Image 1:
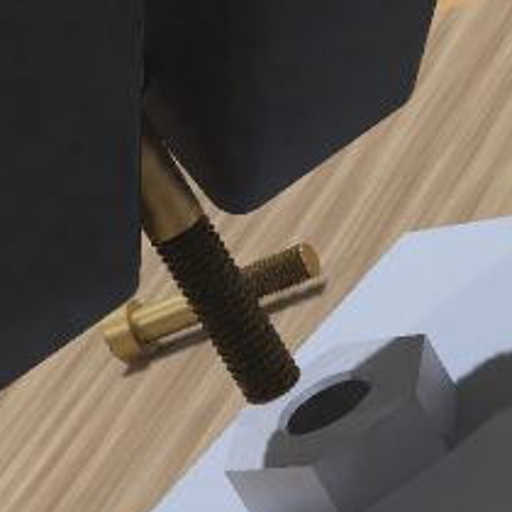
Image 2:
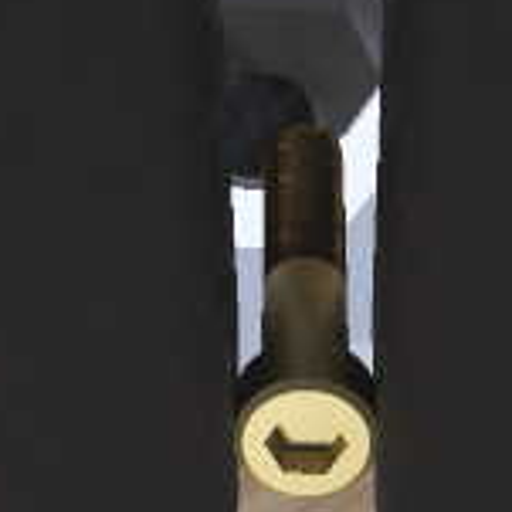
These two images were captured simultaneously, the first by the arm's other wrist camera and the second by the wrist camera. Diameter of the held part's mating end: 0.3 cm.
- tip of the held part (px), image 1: (274,387)
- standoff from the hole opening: 2.1 mm
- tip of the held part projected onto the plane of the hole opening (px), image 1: (296,423)
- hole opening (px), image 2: (256,130)
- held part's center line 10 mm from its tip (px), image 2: (304,302)
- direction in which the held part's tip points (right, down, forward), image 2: [0.04, -0.53, 0.85]
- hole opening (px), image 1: (324,402)
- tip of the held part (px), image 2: (303,157)

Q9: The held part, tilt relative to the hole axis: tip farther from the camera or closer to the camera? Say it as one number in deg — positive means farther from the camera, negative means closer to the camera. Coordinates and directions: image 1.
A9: 0

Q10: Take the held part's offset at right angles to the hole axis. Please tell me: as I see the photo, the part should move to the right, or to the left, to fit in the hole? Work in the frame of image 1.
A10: To the right
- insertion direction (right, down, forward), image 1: [0.51, 0.83, 0.22]
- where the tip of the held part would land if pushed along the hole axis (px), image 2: (303,129)

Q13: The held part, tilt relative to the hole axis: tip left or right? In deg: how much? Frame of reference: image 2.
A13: 0 degrees

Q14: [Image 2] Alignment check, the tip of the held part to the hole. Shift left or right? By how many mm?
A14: 1.7 mm left

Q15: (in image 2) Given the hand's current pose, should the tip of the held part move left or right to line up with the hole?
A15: left
